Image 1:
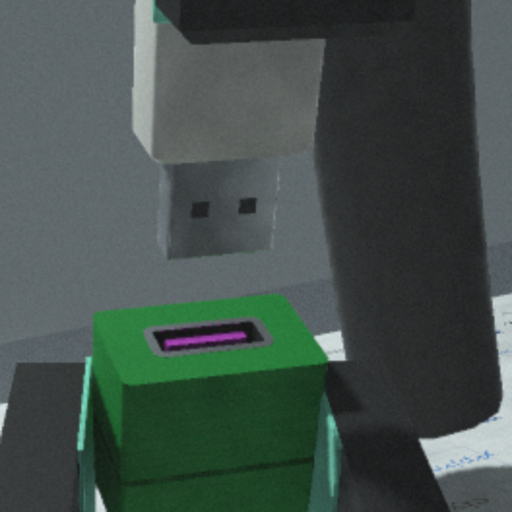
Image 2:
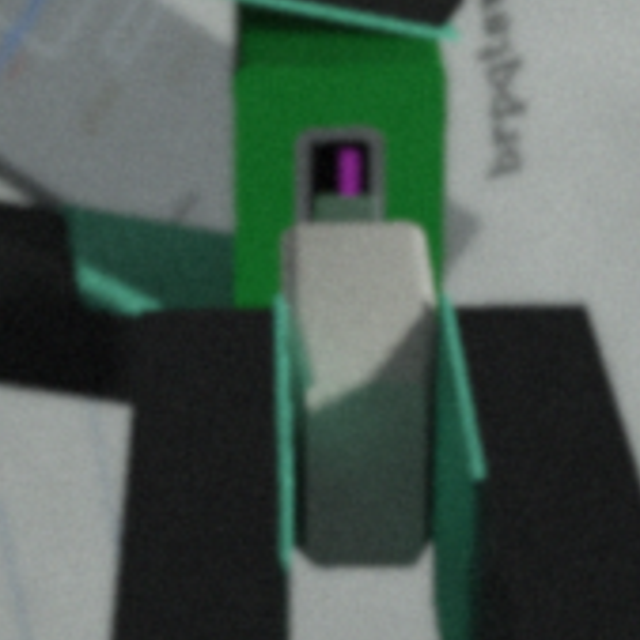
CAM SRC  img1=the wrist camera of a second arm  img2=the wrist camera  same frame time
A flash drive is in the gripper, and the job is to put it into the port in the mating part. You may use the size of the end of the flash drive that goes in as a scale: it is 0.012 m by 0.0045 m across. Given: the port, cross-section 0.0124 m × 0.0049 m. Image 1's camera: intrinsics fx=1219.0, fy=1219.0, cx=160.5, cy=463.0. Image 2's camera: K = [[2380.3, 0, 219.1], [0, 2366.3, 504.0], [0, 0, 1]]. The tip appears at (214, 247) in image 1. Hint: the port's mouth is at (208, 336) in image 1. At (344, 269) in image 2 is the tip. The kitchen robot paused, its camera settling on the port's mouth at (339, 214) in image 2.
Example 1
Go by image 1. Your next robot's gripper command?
It's lined up and straight, so slide it straight in.

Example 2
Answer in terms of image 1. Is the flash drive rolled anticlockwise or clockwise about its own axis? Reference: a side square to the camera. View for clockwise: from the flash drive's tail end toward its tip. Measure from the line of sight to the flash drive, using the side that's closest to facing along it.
Anticlockwise
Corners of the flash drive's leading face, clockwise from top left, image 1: (156, 243), (259, 234), (272, 252), (167, 261)
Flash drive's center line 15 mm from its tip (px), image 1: (223, 114)
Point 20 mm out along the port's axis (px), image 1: (219, 172)
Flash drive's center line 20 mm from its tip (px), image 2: (356, 384)
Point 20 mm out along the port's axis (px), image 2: (349, 316)
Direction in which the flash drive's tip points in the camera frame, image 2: [0.01, -0.48, 0.88]
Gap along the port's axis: 11.3 mm
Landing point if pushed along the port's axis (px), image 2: (339, 214)
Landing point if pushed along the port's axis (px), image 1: (208, 336)
